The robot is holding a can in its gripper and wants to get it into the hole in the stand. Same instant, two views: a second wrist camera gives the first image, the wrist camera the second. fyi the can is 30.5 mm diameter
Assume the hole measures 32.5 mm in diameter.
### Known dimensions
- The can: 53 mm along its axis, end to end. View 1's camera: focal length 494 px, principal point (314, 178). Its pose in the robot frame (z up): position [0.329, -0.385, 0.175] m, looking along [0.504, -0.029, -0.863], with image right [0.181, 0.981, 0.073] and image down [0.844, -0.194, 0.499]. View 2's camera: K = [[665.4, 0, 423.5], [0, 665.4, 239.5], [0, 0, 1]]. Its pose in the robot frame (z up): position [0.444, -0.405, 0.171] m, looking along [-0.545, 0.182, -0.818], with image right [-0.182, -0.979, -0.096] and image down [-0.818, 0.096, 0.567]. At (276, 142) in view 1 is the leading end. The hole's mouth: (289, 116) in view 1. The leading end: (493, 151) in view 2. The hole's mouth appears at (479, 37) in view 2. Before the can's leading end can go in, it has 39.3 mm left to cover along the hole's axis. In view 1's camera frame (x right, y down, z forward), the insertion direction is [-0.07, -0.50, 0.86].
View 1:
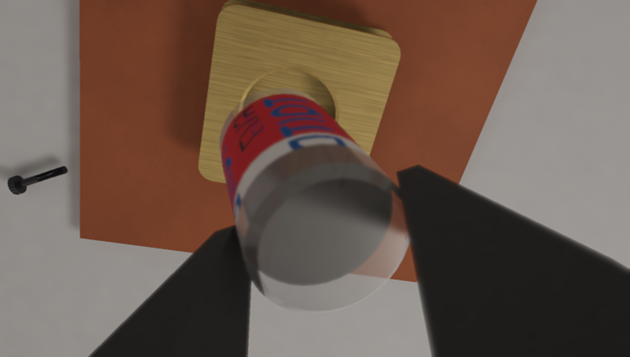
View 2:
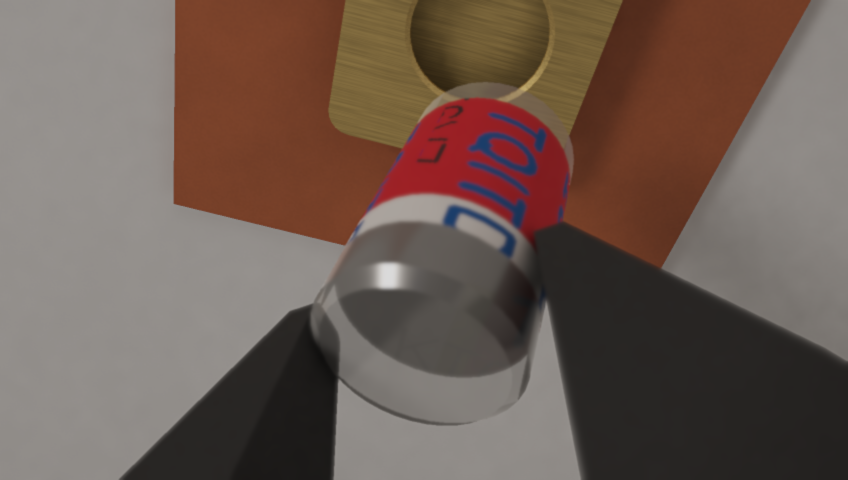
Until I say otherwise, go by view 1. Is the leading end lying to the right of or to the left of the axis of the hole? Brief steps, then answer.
Leading end at (276, 142), hole at (289, 116)
Gap along the axis ≈ 39.3 mm
Pushed straight in, it lands at (275, 91)
Its miss has a component of 12.4 px left
Scale that way ≈ 2.94 px/mm
Offset = 12.4 / 2.94 = 4.2 mm
So: Left
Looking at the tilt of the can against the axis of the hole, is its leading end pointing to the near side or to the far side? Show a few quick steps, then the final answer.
Leading end at (276, 142)
50 mm back along its center line: (328, 238)
If it were straight, that would be at (278, 263)
The difference has a component of 19.0 px to the near side
At about 4.43 px/mm, that's 19.0 / 4.43 = 4.3 mm
Its back end leans asin(4.3 / 50) = 5° that way, so its leading end points to the far side
So: Far side
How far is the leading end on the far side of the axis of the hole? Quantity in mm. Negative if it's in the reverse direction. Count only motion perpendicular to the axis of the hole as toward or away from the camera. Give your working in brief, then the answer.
View 1: leading end at (276, 142), hole at (289, 116)
View 2: leading end at (493, 151), hole at (479, 37)
Let g be the gap along the axis, d the offset away from view 1's camera, and s the offset to the right in view 1
s ≈ -4.2 mm
In view 1 it looks 6.6 mm out along the axis: 0.39 g + 0.92 d + 0.03 s = 6.6
In view 2 it looks 20.6 mm out along the axis: 0.3 g - 0.95 d + 0.05 s = 20.6
Solving: g = 39.5 mm, d = -9.4 mm
So: -9.4
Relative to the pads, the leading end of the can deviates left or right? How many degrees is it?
17° left
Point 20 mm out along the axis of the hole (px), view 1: (291, 141)
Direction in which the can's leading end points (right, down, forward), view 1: [-0.25, -0.41, 0.88]
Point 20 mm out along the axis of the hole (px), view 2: (476, 67)
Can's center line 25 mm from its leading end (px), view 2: (462, 231)
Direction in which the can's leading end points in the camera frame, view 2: [0.28, -0.62, 0.74]
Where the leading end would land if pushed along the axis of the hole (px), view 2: (495, 76)
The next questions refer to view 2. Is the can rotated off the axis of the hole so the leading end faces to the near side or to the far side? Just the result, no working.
Near side
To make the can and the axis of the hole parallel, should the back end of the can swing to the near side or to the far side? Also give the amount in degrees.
5° to the near side
